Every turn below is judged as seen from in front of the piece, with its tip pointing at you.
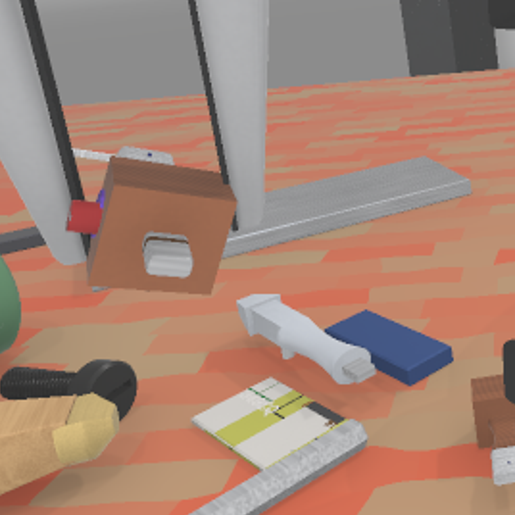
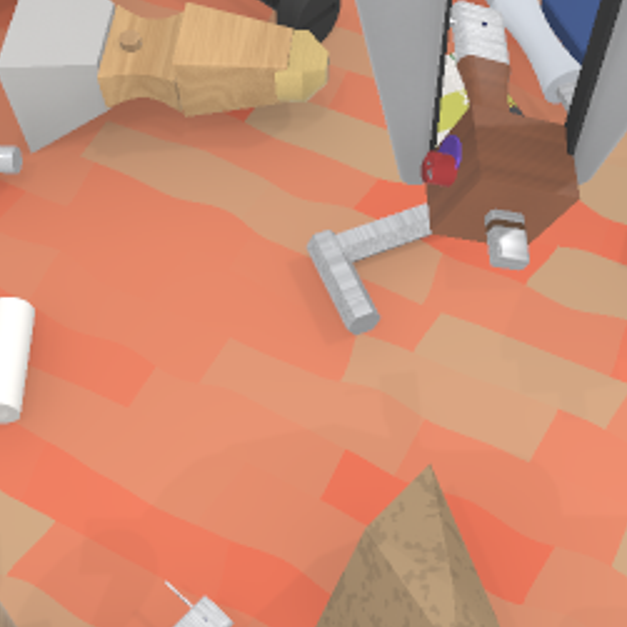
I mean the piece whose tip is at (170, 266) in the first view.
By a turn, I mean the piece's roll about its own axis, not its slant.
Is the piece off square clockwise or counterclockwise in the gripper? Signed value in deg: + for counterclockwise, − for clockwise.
-24

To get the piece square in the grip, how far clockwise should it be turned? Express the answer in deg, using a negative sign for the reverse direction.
-24
